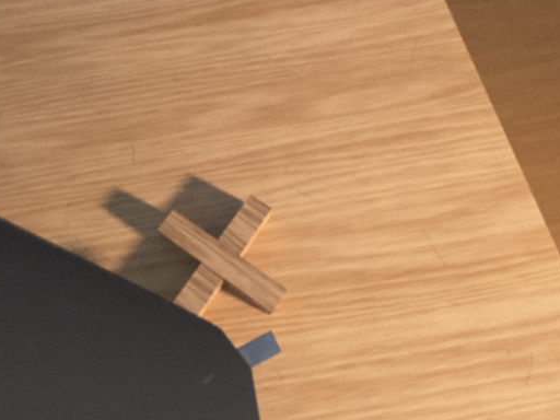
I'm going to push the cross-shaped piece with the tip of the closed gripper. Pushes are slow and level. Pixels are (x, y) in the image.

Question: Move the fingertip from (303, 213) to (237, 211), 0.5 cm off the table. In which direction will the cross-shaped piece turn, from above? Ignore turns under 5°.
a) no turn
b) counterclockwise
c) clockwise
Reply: b
